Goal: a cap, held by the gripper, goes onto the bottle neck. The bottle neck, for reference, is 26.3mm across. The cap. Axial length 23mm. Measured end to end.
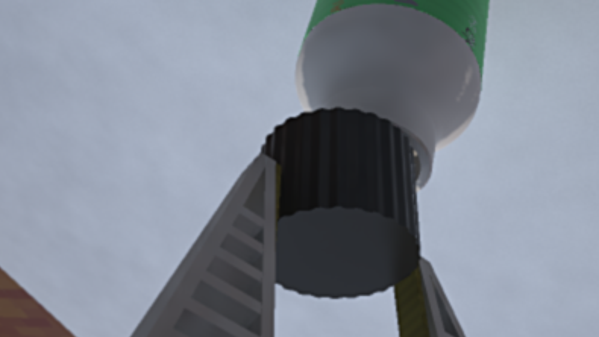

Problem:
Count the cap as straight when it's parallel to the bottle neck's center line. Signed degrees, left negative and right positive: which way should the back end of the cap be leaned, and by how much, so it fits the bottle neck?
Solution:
-10.9°
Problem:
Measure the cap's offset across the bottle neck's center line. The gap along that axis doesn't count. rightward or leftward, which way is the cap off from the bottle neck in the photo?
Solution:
leftward
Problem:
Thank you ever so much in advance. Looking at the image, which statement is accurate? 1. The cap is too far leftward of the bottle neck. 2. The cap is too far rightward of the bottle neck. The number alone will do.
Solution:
1
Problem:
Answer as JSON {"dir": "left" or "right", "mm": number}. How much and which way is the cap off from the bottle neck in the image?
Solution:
{"dir": "left", "mm": 6.8}
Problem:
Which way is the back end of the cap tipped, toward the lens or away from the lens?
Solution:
Away from the lens
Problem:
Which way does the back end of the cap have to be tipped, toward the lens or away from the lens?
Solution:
Toward the lens
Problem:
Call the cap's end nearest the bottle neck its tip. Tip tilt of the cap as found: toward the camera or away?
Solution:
As found, the tip is tilted 2.1° toward the camera.
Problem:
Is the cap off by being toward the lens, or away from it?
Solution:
Toward the lens, 3.5 mm.
